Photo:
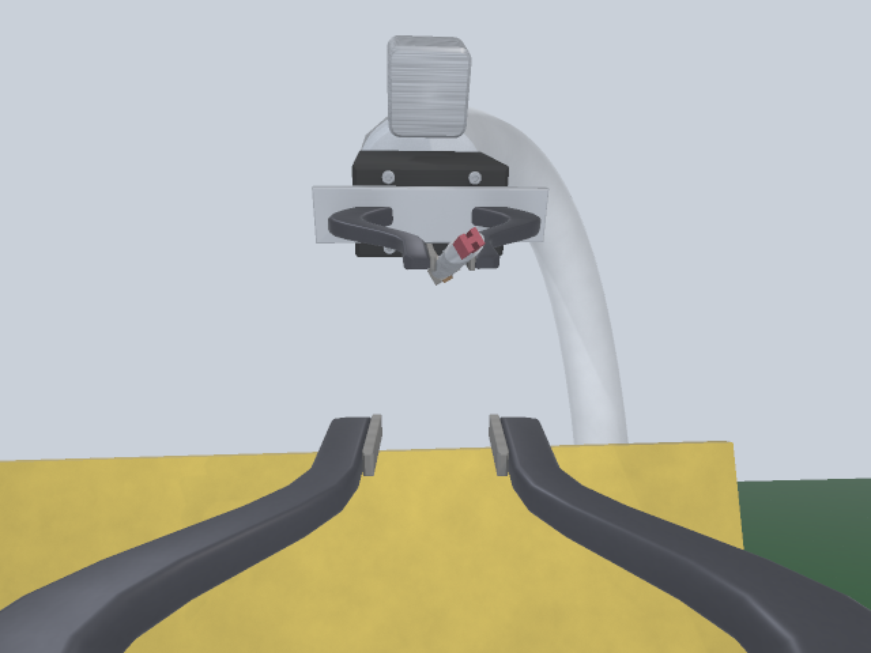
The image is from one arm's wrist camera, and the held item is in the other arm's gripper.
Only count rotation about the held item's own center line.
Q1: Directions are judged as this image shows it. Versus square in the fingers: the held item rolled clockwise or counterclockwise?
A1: counterclockwise

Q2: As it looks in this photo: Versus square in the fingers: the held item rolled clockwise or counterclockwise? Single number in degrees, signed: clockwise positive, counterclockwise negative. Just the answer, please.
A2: -30

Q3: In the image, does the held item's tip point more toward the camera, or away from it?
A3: toward

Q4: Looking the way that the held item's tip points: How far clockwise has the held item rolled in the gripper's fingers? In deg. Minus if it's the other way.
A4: 30

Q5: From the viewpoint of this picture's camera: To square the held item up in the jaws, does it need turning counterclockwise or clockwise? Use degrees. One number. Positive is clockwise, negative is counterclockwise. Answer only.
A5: 30
